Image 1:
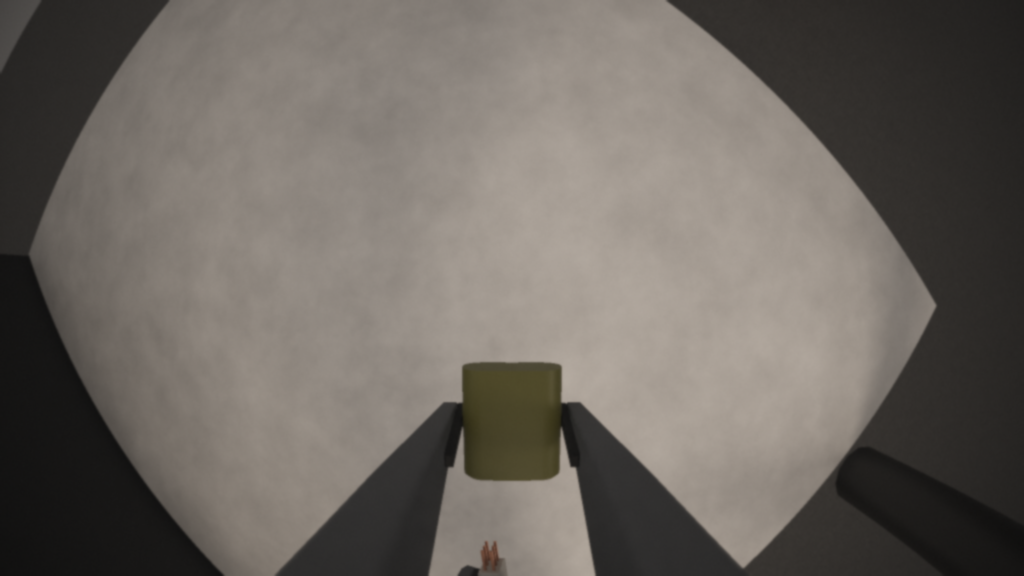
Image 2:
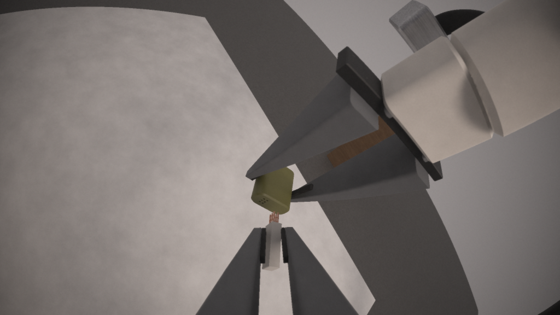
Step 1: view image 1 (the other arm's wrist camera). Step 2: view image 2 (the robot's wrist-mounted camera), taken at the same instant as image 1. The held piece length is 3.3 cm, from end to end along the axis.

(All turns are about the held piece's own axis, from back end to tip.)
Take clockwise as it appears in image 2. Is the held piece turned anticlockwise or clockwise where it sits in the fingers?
Clockwise
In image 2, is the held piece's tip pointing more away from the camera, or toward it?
Away
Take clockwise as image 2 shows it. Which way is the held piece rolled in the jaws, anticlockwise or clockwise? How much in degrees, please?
Clockwise, 27.6 degrees
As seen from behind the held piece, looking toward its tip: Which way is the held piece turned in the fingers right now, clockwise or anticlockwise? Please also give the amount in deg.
Clockwise, 27.6 degrees
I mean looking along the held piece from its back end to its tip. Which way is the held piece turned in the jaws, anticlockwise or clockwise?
Clockwise
